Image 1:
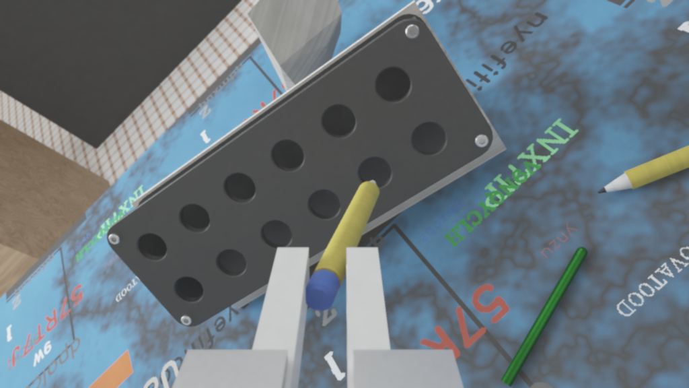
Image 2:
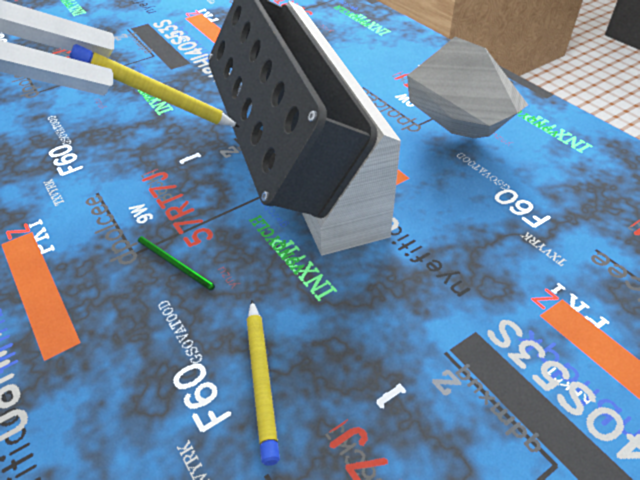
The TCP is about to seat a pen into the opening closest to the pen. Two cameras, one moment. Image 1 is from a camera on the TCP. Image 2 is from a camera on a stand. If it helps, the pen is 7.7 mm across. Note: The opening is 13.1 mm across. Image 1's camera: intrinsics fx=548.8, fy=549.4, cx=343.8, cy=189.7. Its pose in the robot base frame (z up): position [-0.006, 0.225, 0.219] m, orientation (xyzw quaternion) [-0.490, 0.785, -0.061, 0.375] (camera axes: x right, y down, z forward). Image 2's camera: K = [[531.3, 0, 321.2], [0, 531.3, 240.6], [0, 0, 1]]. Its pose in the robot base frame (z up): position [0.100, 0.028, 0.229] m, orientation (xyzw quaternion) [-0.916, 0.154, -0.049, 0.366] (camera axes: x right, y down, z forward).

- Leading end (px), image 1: [374, 180]
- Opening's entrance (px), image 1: [375, 173]
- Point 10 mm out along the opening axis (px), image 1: [374, 181]
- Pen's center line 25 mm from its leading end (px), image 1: [362, 204]
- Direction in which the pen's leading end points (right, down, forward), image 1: [0.21, -0.35, 0.91]
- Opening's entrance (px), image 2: [256, 133]
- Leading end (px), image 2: [239, 126]
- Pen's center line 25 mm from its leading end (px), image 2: [196, 107]
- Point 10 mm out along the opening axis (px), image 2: [240, 128]
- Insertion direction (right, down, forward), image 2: [0.81, 0.17, 0.57]
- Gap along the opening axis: 11 mm
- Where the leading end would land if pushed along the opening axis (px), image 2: [257, 132]
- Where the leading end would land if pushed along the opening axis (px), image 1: [375, 171]
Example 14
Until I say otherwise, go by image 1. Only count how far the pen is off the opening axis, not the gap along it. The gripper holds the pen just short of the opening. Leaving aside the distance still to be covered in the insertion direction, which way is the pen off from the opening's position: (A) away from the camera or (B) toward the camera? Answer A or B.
B
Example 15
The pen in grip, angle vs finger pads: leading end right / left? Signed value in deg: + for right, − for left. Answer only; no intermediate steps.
12.0
